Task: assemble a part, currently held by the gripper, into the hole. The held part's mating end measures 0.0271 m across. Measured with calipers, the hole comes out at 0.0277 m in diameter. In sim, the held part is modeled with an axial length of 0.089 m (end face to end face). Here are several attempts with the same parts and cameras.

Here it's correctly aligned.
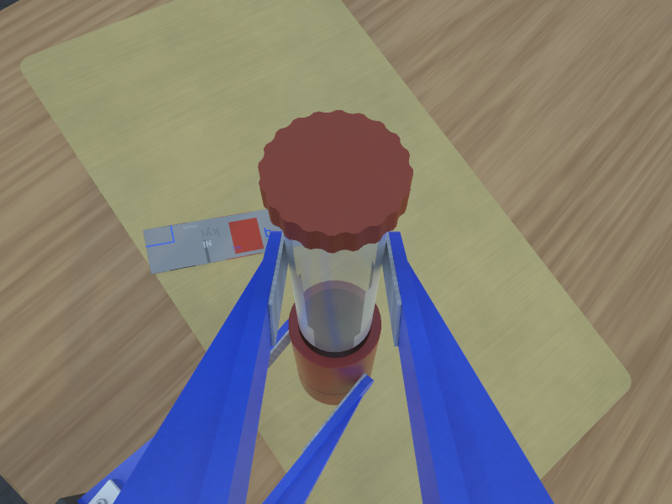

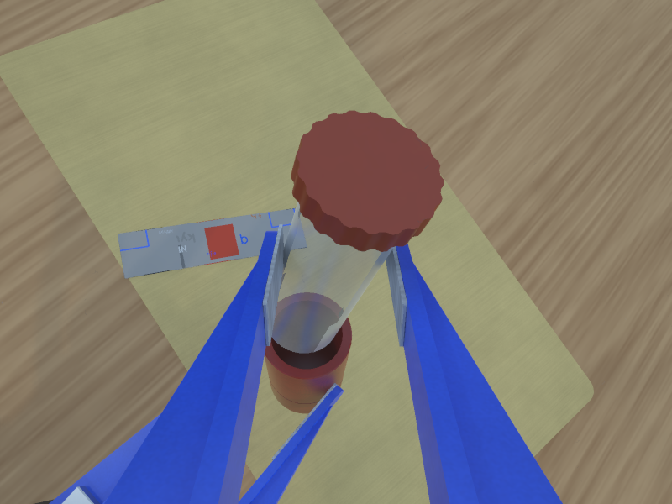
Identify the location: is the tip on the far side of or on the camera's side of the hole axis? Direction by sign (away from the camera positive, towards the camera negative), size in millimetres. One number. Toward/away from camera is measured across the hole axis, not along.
1.4
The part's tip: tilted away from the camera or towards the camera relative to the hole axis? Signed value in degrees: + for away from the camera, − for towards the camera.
-1
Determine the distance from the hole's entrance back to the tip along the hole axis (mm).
12.7

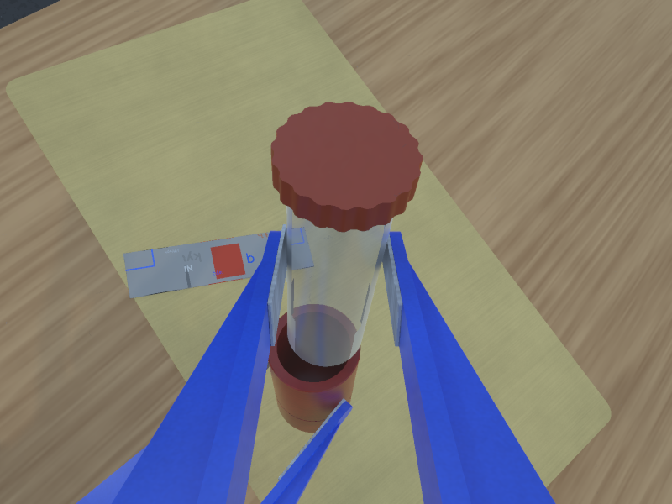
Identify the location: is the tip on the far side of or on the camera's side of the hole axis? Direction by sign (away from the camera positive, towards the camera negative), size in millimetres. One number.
1.8
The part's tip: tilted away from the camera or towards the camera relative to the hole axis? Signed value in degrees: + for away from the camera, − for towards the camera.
-4
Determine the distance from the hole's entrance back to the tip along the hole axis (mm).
8.9

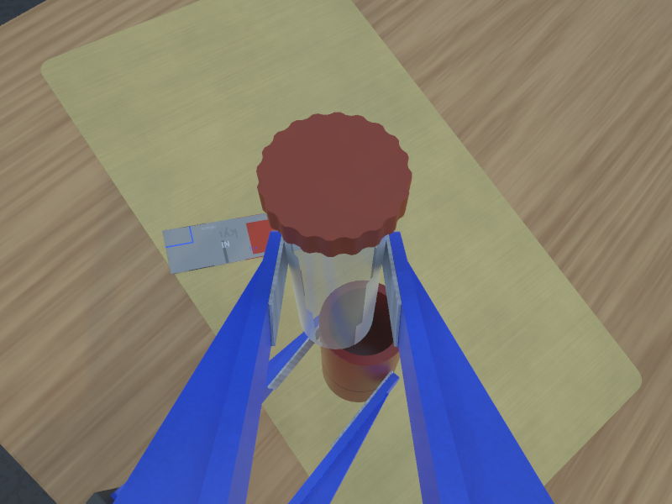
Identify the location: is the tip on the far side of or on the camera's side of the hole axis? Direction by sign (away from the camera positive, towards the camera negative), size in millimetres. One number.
-2.2
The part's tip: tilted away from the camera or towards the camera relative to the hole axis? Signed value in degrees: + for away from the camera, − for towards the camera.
1
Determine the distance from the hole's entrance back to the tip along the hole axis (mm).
10.0

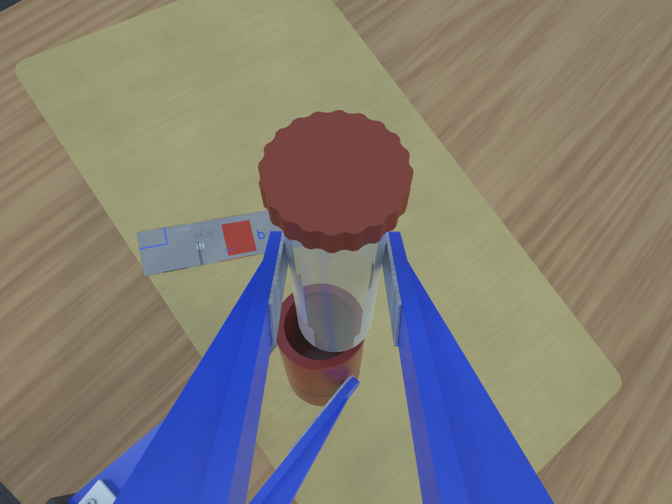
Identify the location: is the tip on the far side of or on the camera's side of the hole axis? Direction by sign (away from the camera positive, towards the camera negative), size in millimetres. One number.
-0.5
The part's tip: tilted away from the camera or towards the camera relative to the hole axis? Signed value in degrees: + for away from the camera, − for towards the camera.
0
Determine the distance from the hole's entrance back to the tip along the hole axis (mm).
8.5

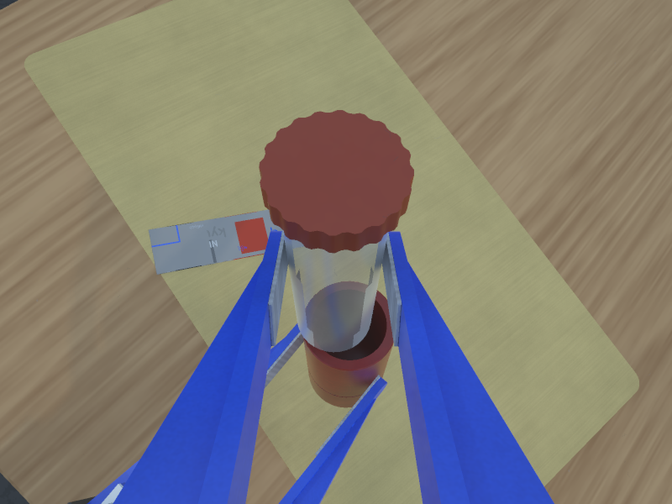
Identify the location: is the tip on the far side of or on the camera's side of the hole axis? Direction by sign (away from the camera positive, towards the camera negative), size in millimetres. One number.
1.4
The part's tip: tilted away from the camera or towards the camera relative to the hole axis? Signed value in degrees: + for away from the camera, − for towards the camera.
0
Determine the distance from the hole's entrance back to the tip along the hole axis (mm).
2.2

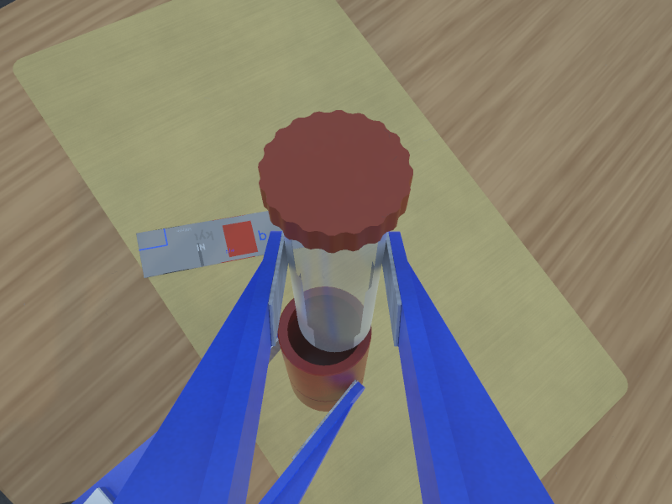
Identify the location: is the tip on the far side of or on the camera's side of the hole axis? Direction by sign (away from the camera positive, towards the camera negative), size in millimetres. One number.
2.9
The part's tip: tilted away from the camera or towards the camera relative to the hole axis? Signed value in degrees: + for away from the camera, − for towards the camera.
0
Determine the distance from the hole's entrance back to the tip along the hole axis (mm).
4.2

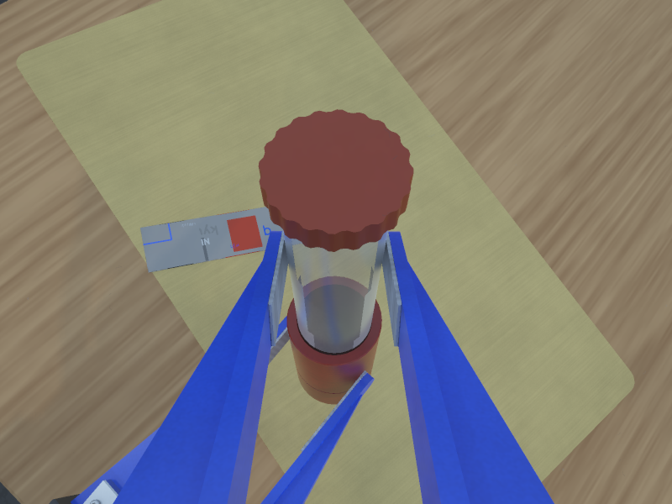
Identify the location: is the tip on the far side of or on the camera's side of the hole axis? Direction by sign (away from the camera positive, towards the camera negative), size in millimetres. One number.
0.1
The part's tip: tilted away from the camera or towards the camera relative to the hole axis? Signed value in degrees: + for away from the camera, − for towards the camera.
0
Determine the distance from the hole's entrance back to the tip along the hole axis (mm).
0.2
